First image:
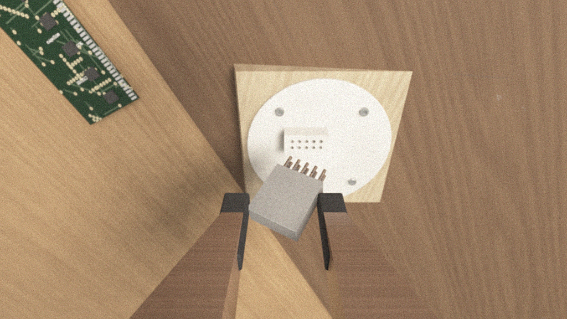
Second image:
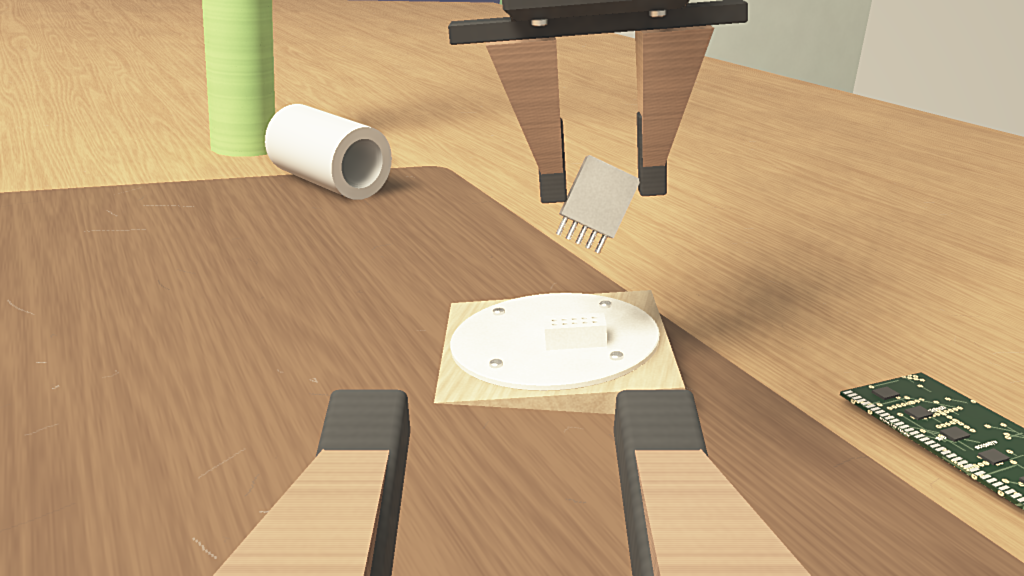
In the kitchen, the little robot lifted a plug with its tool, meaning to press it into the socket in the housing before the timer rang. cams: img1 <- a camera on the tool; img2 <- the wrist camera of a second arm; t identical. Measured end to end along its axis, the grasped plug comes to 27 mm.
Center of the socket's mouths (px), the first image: (306, 144)
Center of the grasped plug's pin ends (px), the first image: (307, 166)
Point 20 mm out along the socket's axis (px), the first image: (309, 169)
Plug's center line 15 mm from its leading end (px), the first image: (288, 197)
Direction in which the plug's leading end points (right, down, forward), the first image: [0.48, -0.72, 0.51]
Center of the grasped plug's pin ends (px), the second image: (577, 243)
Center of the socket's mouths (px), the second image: (574, 320)
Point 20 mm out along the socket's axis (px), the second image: (571, 267)
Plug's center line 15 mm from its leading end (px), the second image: (597, 201)
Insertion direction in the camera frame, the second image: [0.08, 0.92, 0.38]
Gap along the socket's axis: 32 mm
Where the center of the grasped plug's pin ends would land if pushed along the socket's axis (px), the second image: (582, 333)
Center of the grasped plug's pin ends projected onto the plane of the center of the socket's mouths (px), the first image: (303, 125)

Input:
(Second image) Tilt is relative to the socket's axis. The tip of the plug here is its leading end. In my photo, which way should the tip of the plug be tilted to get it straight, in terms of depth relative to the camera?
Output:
Away from the camera

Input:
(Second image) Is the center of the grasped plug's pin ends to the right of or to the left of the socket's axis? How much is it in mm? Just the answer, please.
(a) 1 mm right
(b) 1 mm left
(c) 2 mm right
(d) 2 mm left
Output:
c

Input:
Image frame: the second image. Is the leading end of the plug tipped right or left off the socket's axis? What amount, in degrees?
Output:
28.0° left

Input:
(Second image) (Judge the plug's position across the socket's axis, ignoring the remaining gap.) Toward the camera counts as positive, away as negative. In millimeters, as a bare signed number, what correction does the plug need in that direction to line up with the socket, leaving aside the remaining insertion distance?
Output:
-11

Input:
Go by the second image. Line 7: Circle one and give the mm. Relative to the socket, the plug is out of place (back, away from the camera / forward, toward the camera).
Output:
Forward, toward the camera, 11 mm
